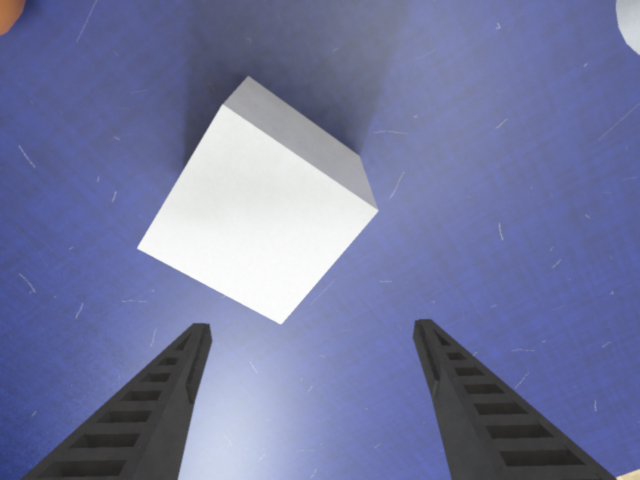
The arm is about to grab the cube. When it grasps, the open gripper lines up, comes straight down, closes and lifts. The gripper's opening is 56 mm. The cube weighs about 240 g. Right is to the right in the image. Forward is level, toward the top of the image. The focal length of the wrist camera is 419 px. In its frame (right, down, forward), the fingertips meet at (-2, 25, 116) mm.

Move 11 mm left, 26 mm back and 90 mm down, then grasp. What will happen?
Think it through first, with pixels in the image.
Open fingertips: (232, 250) and (345, 248)
Their height above the table: 23 mm
Way in: a finger hits the cube at (211, 287).
Answer: A finger hits the cube on the way in.

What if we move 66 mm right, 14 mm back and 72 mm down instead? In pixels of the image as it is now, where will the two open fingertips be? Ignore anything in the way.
(397, 245) and (522, 243)

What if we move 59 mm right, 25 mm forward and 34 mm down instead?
(406, 198) and (578, 196)
